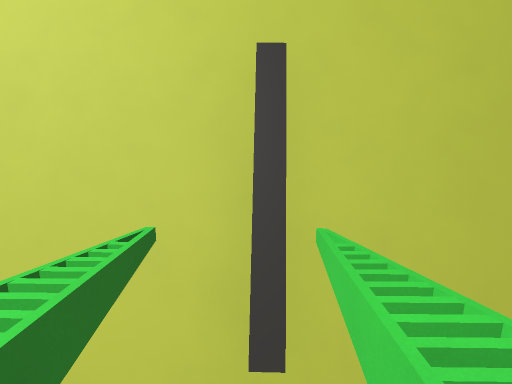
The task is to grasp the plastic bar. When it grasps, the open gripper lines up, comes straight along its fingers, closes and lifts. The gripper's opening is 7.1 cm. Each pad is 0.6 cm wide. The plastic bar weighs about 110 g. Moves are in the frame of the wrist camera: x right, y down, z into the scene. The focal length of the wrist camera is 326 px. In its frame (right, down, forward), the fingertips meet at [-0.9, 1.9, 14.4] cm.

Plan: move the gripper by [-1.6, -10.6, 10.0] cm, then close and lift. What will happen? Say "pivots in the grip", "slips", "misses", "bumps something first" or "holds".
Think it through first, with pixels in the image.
Open fingertips: [175, 75] and [269, 75]
Their height above the table: 1.0 cm
Way in: a finger hits the plastic bar at [270, 77].
Answer: bumps something first
